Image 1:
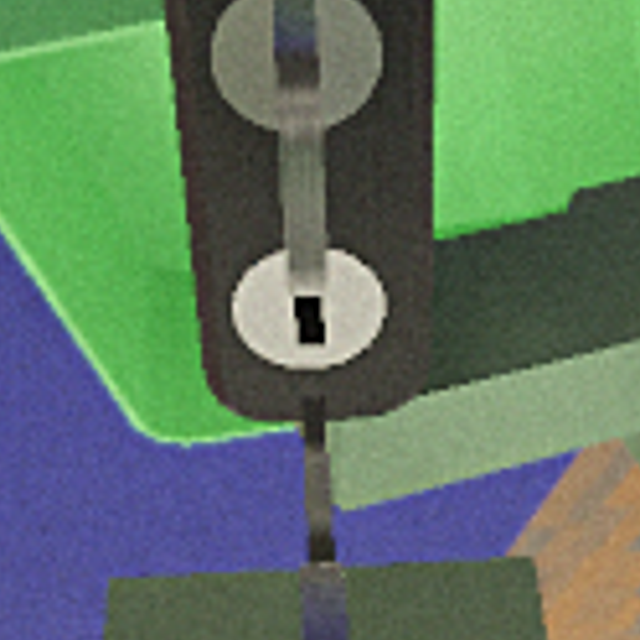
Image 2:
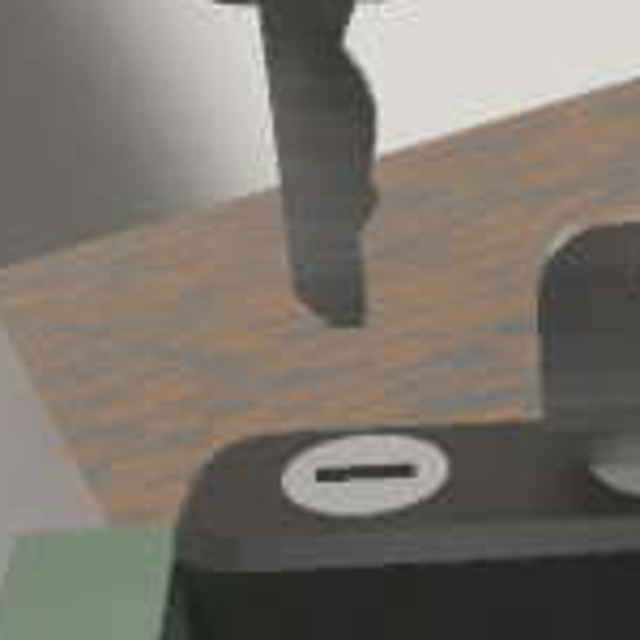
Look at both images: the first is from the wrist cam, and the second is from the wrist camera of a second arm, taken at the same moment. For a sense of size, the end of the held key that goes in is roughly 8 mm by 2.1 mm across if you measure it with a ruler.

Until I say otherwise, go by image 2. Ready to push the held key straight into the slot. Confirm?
Yes. It's lined up and straight, so guide it straight in.
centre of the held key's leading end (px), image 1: (314, 407)
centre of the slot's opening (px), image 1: (309, 309)
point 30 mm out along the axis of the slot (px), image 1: (320, 544)
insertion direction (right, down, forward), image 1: [-0.06, -0.70, 0.71]
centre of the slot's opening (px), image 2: (366, 473)
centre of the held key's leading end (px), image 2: (350, 323)
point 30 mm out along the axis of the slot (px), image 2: (328, 121)
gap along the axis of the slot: 13.7 mm
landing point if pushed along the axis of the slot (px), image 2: (366, 473)
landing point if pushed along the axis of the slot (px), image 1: (309, 309)
